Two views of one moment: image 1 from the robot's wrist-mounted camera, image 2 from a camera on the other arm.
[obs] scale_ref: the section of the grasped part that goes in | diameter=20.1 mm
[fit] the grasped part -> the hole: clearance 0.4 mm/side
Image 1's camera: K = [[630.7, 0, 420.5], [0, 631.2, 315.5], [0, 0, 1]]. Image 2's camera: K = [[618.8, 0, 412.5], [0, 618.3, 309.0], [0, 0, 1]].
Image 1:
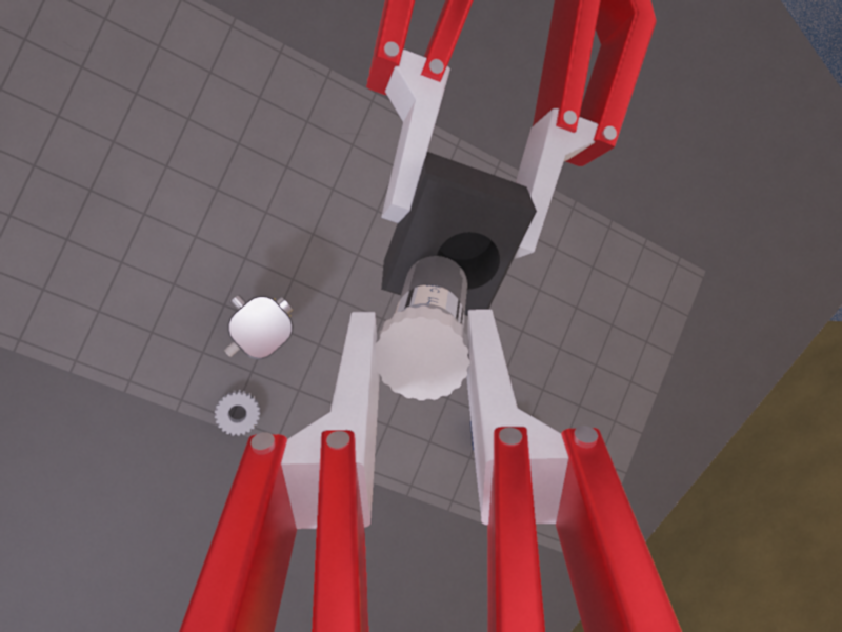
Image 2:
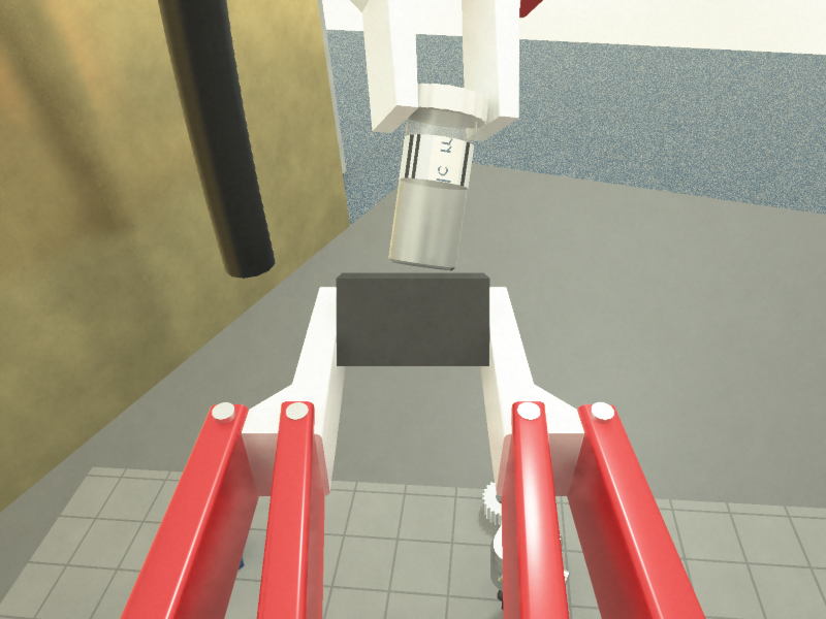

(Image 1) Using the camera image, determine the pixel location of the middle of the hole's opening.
(467, 261)

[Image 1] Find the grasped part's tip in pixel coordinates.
(436, 283)

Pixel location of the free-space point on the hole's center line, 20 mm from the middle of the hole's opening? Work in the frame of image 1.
(472, 292)

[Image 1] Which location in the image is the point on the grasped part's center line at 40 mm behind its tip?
(424, 342)

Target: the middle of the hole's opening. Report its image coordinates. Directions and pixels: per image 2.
(396, 273)

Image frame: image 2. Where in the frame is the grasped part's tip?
(421, 266)

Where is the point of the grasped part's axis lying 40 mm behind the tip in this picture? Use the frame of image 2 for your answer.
(441, 128)

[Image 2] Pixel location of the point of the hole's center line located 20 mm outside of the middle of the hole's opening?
(396, 200)

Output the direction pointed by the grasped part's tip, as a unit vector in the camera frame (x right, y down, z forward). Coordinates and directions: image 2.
[-0.14, 0.98, 0.10]

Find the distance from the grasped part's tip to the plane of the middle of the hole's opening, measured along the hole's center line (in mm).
2.1 mm

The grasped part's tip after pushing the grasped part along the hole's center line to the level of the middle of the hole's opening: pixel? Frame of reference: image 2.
(421, 273)

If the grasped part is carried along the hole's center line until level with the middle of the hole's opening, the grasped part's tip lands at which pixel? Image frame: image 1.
(436, 280)

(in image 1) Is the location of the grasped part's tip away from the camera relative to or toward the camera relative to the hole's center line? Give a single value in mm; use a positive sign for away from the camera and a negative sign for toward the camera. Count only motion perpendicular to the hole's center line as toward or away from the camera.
5.7

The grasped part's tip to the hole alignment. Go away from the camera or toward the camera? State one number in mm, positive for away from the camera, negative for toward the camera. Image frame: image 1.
-5.7

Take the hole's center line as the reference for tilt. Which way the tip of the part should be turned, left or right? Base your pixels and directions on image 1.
It should be turned to the left.

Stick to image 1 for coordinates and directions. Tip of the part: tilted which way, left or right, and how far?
6° to the right

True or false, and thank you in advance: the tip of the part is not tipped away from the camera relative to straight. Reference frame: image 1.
False

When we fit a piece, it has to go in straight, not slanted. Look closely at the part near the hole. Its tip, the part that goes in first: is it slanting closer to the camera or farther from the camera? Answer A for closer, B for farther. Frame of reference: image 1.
B
